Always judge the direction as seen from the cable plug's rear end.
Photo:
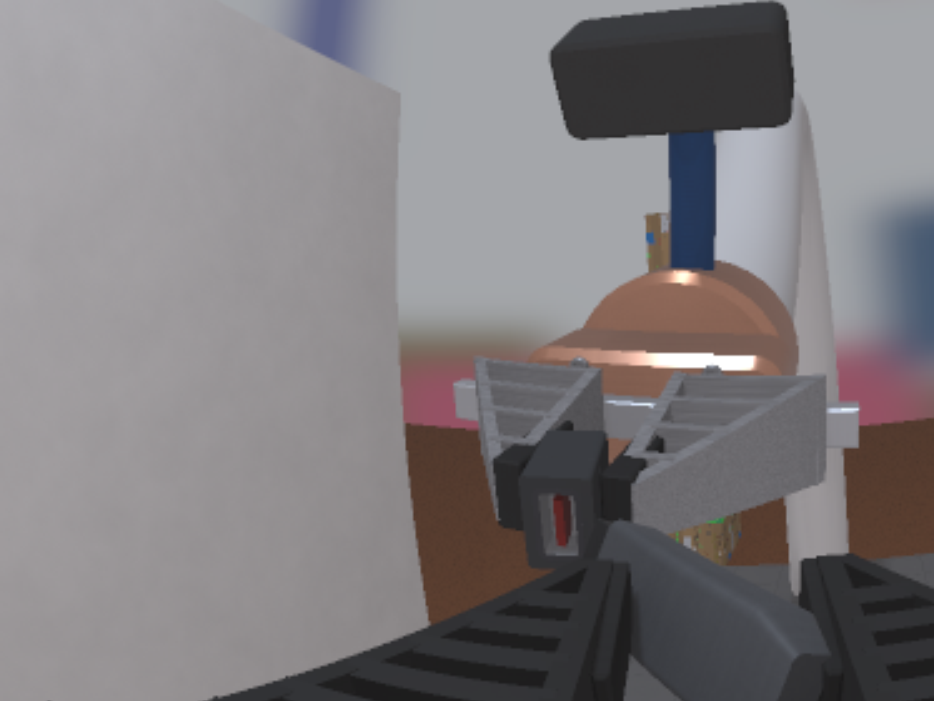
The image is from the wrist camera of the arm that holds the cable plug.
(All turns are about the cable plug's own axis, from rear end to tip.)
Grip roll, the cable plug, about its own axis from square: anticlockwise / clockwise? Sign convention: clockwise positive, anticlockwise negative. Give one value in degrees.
24
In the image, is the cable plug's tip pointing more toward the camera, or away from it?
away
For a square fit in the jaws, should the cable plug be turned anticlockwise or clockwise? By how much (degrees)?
24 degrees anticlockwise
